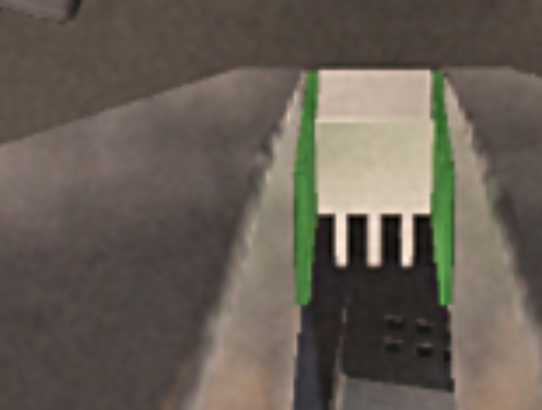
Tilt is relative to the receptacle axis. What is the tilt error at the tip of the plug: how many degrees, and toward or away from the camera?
3.3° away from the camera

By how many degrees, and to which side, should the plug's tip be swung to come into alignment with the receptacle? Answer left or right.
7.5 degrees, left

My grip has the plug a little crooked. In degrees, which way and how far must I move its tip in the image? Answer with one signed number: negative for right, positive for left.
7.5°

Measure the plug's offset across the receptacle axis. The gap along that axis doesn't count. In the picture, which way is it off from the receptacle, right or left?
left
